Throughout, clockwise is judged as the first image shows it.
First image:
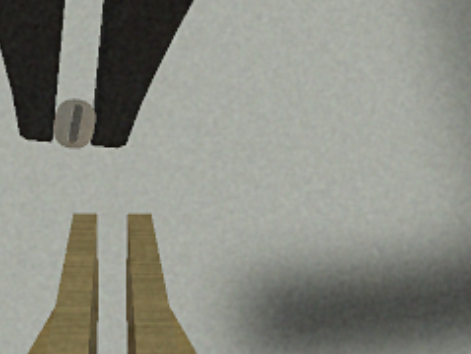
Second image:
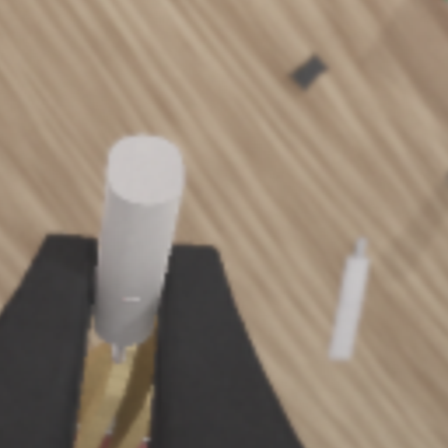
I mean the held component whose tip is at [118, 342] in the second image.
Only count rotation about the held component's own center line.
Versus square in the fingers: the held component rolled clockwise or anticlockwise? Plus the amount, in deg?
clockwise, 5°
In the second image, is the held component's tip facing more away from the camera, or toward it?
away
